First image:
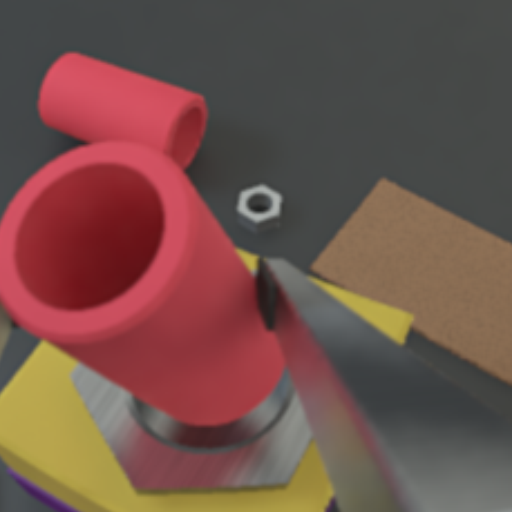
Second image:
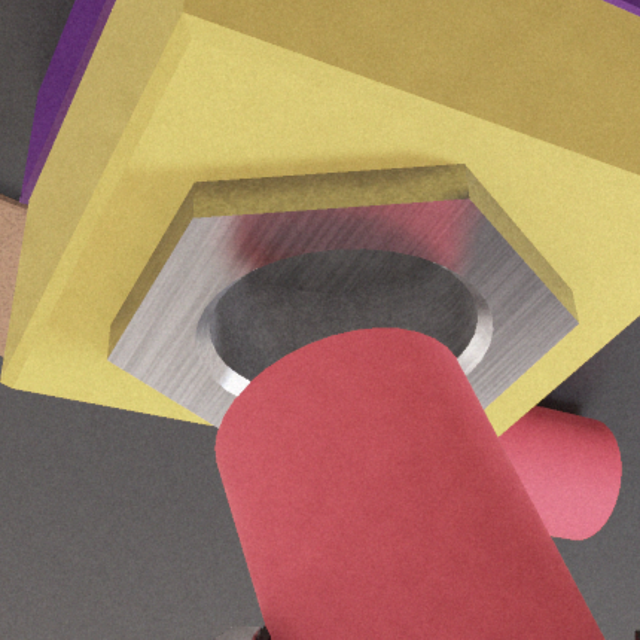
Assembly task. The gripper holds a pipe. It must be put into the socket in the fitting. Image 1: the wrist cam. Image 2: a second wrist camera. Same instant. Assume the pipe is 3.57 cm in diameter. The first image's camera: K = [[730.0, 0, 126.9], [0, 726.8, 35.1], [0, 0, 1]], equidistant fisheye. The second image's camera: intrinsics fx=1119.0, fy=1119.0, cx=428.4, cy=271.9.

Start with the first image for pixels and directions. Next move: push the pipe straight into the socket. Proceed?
Not yet. Tilt the pipe's back end 16° to the right and 7° further from the camera, pivoting on its tip. Then push it straight in.
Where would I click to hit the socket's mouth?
(208, 372)
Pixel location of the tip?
(210, 350)
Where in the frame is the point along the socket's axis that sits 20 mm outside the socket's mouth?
(205, 337)
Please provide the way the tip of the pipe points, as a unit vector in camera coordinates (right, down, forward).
[0.39, 0.63, 0.67]
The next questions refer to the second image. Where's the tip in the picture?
(343, 422)
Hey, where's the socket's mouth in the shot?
(346, 341)
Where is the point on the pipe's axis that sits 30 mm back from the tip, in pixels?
(420, 608)
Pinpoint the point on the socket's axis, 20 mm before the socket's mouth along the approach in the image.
(353, 464)
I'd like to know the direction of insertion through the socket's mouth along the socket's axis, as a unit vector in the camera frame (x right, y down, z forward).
[-0.09, -0.79, 0.60]
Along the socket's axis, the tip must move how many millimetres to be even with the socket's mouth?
14 mm
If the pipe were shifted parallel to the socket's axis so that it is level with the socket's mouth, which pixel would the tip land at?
(339, 340)
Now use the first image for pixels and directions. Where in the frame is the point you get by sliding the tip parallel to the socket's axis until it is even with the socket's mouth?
(212, 374)
